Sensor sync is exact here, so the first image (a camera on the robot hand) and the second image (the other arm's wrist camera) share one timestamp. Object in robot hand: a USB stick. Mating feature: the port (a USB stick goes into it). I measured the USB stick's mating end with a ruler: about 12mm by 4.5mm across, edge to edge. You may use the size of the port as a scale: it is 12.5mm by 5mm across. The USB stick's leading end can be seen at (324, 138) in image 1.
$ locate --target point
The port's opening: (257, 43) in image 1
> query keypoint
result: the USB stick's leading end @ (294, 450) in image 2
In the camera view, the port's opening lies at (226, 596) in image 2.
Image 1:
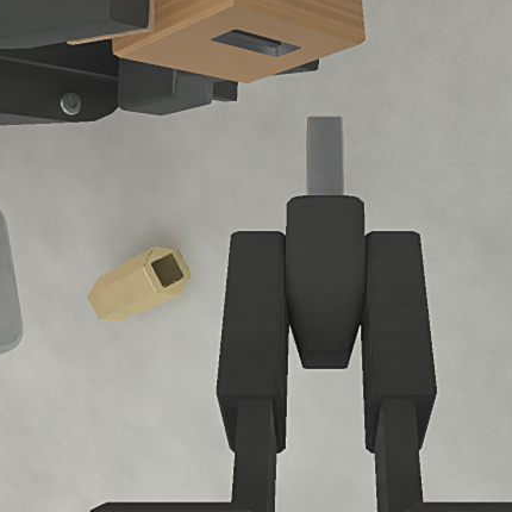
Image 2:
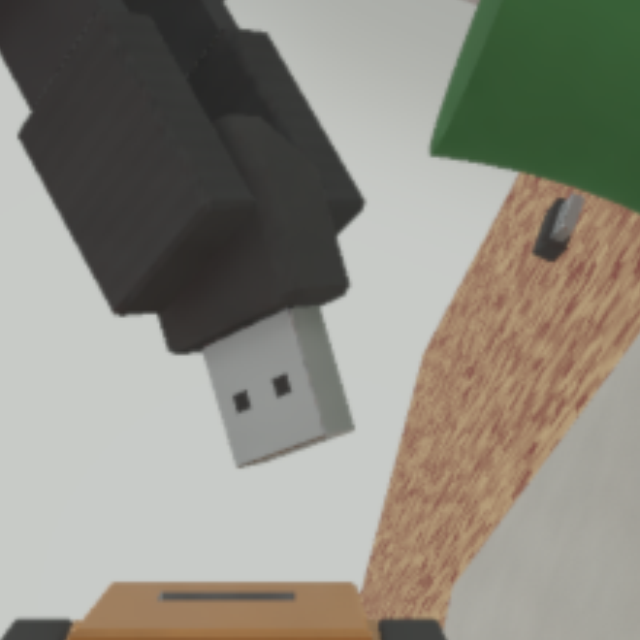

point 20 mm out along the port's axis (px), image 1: (270, 195)
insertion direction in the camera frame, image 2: [0.00, 0.98, 0.20]
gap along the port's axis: 13 mm

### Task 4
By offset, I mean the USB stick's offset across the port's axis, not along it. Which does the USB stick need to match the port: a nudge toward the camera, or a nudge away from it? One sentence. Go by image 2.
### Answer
It needs a nudge toward the camera.

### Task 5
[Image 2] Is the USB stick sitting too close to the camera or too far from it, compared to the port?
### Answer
Too far

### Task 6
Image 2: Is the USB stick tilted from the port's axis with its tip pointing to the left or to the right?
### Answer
right

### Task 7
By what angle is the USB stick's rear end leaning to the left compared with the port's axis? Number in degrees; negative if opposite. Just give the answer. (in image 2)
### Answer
16
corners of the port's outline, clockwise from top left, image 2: (161, 591), (294, 591), (294, 601), (155, 601)

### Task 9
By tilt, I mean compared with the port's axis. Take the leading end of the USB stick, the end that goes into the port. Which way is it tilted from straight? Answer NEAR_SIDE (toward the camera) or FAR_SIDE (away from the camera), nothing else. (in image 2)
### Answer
NEAR_SIDE

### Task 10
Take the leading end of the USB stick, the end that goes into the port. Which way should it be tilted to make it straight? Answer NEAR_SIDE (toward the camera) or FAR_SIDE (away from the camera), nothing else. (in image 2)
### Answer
FAR_SIDE
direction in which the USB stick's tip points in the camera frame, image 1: [0.00, -0.93, 0.37]
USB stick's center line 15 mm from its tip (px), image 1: (325, 245)
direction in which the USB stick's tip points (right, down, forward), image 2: [0.28, 0.96, 0.06]

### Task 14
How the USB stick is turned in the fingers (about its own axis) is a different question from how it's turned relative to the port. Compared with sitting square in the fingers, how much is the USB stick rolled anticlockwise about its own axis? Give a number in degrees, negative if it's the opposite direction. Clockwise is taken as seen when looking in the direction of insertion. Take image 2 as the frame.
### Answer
0
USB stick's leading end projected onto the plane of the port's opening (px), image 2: (294, 587)
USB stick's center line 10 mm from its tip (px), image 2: (264, 346)
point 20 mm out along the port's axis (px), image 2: (224, 374)
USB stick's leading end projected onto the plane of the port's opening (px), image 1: (316, 43)

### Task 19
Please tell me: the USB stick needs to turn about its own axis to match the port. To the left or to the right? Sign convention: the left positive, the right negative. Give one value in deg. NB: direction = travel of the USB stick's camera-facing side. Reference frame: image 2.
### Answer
-42

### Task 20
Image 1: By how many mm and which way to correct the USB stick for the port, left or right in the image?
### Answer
8 mm left

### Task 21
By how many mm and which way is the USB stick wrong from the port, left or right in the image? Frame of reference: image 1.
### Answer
8 mm right
